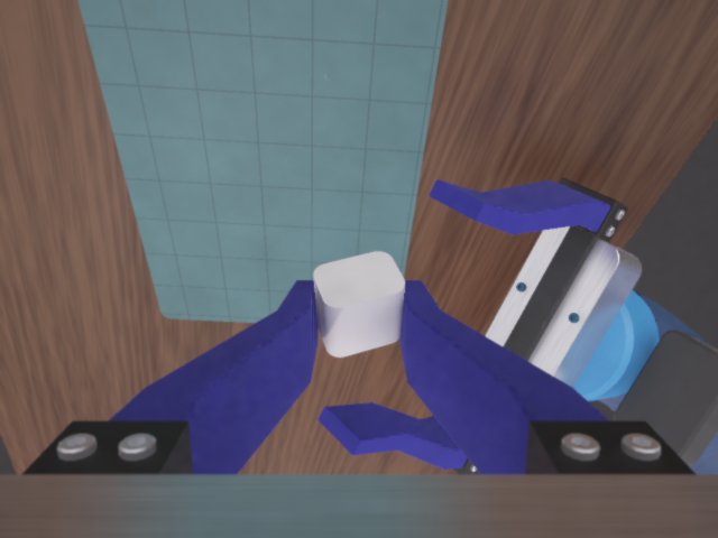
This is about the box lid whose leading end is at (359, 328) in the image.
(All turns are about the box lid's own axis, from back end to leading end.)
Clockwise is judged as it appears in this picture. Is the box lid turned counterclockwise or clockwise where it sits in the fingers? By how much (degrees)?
19.2 degrees counterclockwise

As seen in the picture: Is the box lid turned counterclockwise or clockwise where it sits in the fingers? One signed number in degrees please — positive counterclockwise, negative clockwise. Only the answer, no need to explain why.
19.2

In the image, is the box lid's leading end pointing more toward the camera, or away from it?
Away
